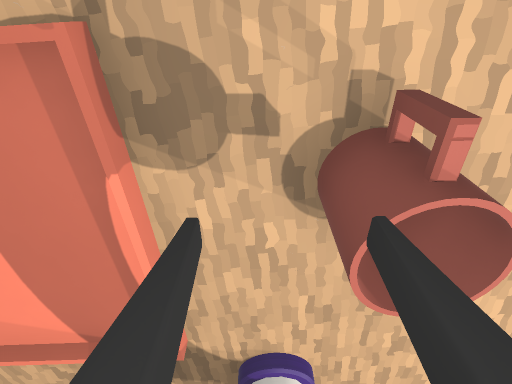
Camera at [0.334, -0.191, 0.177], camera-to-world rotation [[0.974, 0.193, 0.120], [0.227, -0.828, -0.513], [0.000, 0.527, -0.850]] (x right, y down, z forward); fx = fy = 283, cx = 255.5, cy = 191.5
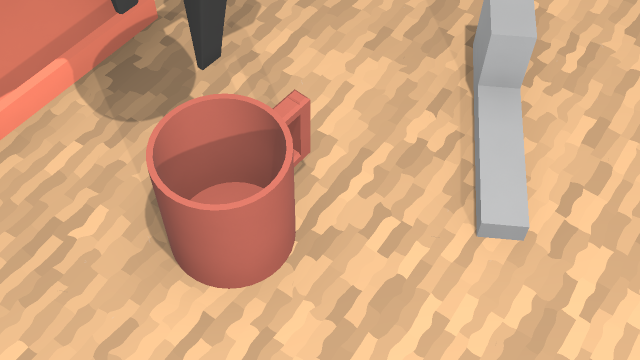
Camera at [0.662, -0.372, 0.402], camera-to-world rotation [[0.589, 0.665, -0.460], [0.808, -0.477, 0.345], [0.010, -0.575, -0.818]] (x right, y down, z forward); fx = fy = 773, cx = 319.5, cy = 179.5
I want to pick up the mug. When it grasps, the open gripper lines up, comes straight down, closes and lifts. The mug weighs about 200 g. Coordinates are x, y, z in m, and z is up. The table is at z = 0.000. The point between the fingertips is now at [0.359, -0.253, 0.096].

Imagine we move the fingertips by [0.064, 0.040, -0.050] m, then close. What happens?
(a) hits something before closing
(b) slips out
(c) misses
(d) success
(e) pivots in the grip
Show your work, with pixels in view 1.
Open fingertips: [364, 122] and [495, 121]
Their height above the table: 0.045 m
Way in: clear.
The fingers overlap it by 0.026 m from their tips.
Width at the pads: 0.011 m
Once gripped, the pads press on it head-on.
Weight: about 200 g
Center of mass: [393, 199], 0.051 m horizontally from the middle of where it's gripped
The pads can hold that.
Answer: d

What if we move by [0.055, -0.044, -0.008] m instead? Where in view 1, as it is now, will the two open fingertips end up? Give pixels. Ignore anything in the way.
[303, 307] and [429, 306]

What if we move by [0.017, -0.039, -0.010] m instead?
[230, 285] and [360, 284]
